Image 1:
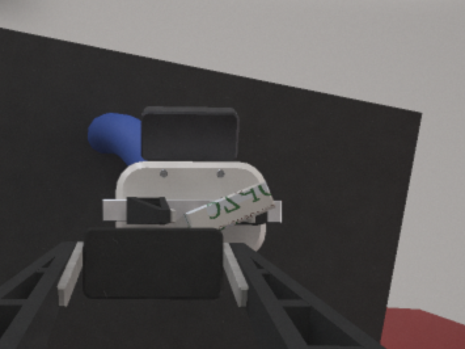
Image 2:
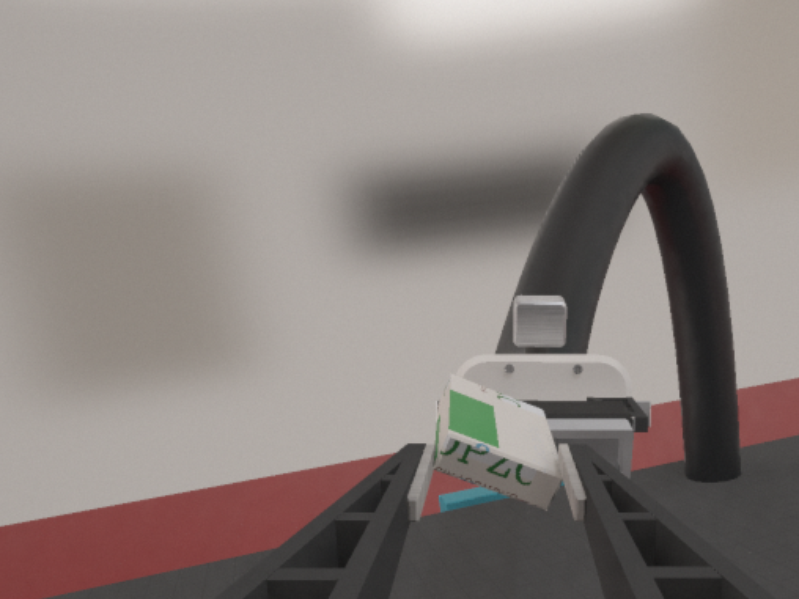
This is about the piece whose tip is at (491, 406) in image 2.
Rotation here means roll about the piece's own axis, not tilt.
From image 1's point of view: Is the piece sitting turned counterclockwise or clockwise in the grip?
counterclockwise
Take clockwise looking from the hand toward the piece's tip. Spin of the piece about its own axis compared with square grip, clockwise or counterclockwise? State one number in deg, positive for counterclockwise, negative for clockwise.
-23
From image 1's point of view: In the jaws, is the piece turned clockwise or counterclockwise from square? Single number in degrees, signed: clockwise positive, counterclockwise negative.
-23
